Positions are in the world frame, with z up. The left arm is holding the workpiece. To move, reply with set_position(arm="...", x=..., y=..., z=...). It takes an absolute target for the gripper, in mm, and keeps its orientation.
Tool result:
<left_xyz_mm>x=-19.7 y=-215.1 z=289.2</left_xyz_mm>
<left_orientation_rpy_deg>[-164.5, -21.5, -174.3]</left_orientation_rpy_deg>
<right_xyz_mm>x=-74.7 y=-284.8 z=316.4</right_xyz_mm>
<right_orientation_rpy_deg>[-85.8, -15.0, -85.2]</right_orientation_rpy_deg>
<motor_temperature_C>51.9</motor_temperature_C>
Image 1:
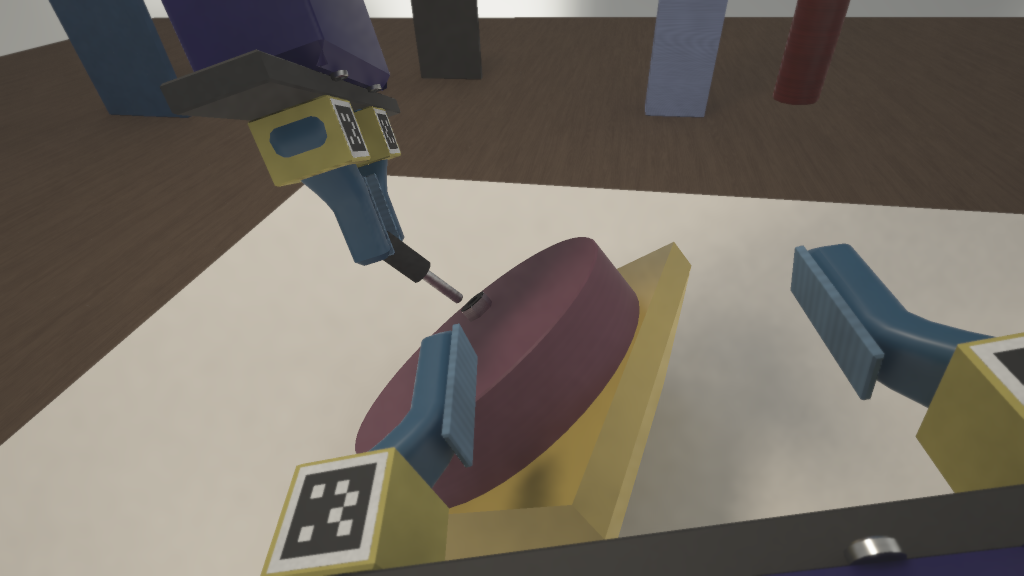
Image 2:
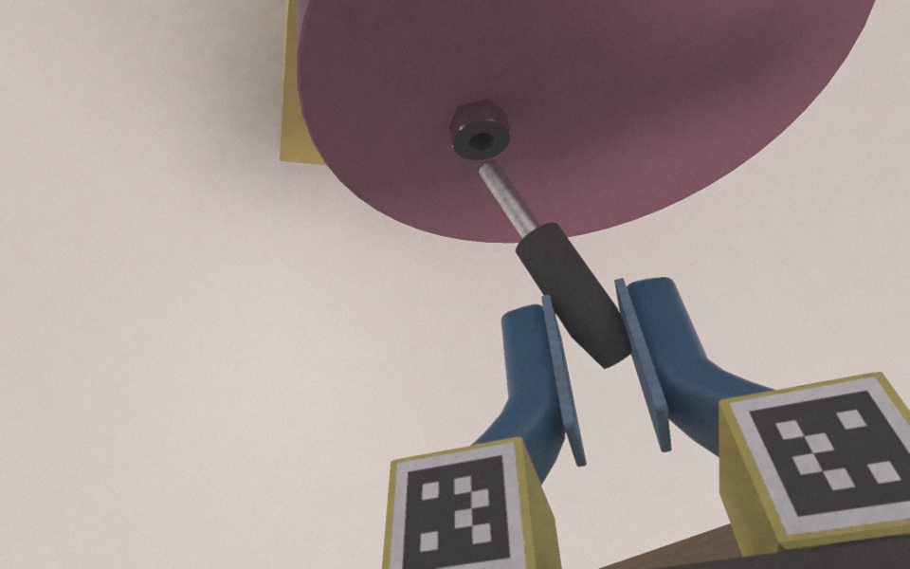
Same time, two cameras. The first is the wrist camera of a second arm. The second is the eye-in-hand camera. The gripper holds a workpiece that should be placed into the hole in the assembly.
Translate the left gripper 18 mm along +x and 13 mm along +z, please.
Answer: set_position(arm="left", x=-1.7, y=-215.1, z=302.2)

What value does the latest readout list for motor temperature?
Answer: 51.9 C
